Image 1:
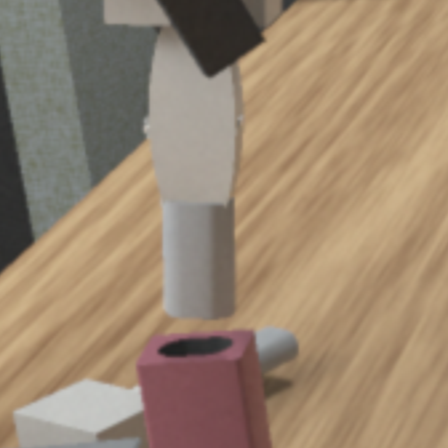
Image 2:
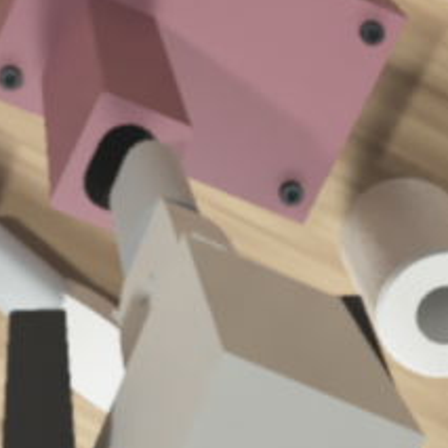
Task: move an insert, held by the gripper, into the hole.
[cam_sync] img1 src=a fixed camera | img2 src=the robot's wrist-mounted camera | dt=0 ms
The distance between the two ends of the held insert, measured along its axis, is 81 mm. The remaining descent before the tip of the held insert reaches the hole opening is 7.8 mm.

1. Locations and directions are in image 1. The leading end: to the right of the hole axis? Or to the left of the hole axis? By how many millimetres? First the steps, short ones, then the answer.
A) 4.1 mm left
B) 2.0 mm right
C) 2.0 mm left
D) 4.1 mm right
Leading end at (200, 312), hole at (195, 346)
Gap along the axis ≈ 7.8 mm
Pushed straight in, it lands at (206, 349)
Its miss has a component of 10.4 px right
Scale that way ≈ 5.13 px/mm
Offset = 10.4 / 5.13 = 2.0 mm
Final answer: B
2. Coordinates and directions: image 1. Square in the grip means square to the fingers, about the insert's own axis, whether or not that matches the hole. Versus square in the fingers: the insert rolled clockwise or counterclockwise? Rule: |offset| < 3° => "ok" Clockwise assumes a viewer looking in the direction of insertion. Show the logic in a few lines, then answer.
Across its leading end, its midline runs from (167, 311) to (233, 314)
Square in the fingers, that would run from (167, 315) to (233, 309)
So it's rolled about 26° clockwise
Final answer: Clockwise
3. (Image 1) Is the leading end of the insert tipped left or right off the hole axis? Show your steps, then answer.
Leading end at (200, 312)
30 mm back along its center line: (197, 160)
If it were straight, that would be at (176, 163)
The difference has a component of 21.1 px right
At about 5.31 px/mm, that's 21.1 / 5.31 = 4.0 mm
Its back end leans asin(4.0 / 30) = 8° that way, so its leading end points left
Final answer: Left
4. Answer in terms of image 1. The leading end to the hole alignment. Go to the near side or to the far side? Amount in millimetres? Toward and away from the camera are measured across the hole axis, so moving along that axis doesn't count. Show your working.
Image 1: leading end at (200, 312), hole at (195, 346)
Image 2: leading end at (145, 183), hole at (121, 167)
Let g be the gap along the axis, d the offset away from image 1's camera, and s the offset to the right in image 1
s ≈ 2.0 mm
In image 1 it looks 6.4 mm out along the axis: 0.94 g + 0.35 d = 6.4
In image 2 it looks 3.1 mm across the axis (right is positive): -0.94 d + 0.33 s = 3.1
Solving: g = 7.8 mm, d = -2.6 mm
Final answer: Far side, 2.6 mm
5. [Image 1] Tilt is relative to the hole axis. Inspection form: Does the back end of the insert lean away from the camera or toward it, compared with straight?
The back end leans 2° away from the camera.
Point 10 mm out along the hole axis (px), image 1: (187, 298)
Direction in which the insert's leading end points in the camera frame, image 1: [0.00, 0.94, 0.34]
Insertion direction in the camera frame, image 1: [0.12, 0.92, 0.38]
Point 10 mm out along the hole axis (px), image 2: (128, 201)
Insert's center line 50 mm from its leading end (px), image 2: (195, 361)
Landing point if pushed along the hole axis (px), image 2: (139, 157)
